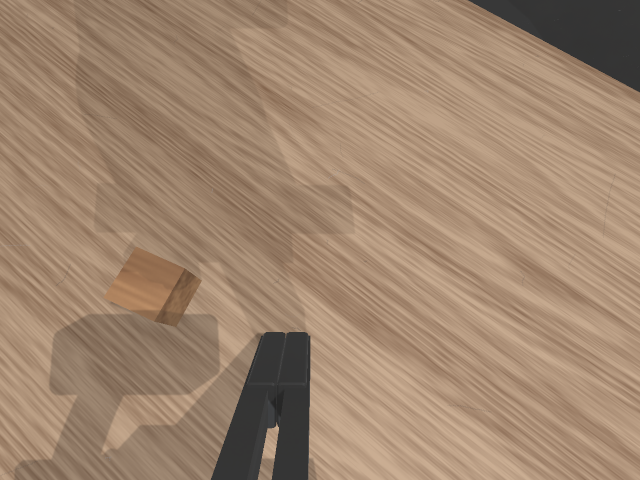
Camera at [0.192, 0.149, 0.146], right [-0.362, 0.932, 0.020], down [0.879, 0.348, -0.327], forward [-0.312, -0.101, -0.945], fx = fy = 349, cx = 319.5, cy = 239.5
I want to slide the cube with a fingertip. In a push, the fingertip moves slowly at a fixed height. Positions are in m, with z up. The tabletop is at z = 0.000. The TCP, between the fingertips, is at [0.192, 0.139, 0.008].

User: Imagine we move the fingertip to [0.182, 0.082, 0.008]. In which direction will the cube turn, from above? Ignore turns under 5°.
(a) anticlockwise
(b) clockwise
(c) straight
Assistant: a

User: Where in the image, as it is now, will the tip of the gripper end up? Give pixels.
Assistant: [165, 270]

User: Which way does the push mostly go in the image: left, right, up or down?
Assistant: left

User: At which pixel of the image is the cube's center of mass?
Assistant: [156, 288]

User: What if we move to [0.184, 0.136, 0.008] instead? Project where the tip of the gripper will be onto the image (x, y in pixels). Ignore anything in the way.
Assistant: [289, 325]

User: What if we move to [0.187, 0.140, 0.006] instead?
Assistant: [294, 336]
